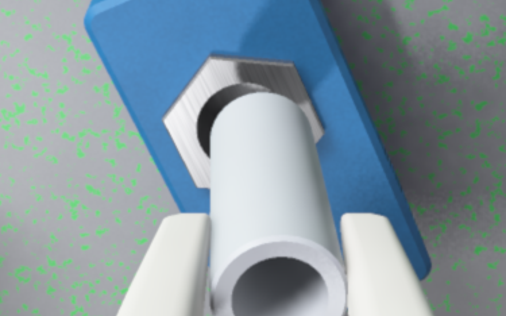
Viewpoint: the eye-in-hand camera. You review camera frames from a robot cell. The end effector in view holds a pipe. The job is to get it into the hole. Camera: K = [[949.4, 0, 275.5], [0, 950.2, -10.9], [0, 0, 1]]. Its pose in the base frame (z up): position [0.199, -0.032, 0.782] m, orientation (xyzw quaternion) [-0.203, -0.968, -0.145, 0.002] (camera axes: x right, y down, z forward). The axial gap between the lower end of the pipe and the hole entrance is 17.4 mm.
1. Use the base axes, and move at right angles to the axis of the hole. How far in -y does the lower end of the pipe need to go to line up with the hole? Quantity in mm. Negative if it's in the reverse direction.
-4.1

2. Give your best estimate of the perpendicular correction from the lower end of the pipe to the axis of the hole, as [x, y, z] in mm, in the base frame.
[4.5, 4.1, 0.0]

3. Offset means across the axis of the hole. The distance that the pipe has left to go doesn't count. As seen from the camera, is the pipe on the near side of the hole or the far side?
near

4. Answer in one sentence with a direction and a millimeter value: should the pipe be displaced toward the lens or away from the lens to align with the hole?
It should be displaced 5.4 mm away from the lens.

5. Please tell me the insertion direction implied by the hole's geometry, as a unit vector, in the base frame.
[0.00, 0.00, -1.00]

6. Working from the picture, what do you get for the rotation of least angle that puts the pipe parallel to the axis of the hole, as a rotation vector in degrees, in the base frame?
[0, 0, 0]

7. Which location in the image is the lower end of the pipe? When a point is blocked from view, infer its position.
(261, 140)

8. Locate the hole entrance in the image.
(244, 127)

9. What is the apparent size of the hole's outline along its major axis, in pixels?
96 px

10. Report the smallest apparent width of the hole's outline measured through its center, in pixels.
87 px

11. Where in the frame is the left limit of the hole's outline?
(196, 132)

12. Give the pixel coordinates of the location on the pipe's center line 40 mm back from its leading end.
(276, 270)

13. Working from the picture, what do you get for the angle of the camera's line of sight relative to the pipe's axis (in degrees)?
25°

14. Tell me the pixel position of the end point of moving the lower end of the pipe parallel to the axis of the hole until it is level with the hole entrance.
(257, 100)

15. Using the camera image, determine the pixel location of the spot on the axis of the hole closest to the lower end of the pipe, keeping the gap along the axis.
(247, 169)
